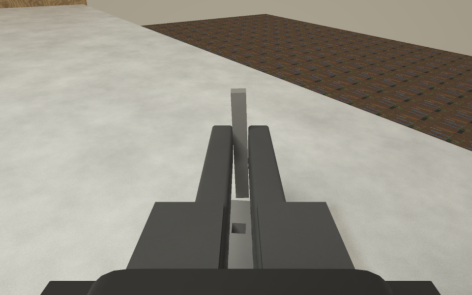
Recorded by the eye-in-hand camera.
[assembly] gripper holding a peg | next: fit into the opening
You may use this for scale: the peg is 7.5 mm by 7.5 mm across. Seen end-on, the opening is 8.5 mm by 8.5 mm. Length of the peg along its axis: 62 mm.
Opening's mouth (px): [238, 228]
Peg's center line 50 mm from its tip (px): [239, 112]
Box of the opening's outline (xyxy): [231, 222, 245, 233]
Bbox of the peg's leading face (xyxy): [235, 190, 249, 198]
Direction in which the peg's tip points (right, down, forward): [0.03, 0.89, 0.46]
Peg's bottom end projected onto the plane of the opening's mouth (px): [240, 224]
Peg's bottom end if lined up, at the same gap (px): [240, 197]
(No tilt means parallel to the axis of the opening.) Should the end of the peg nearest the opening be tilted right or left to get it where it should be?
left
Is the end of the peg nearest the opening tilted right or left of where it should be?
right
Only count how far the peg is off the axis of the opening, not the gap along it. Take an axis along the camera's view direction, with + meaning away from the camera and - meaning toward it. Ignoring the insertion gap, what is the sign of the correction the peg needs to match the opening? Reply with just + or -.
-
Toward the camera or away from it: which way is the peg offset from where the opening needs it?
Away
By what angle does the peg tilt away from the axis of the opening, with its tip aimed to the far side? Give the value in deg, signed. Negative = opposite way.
-4
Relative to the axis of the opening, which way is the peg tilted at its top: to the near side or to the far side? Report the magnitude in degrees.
Far side, 4°
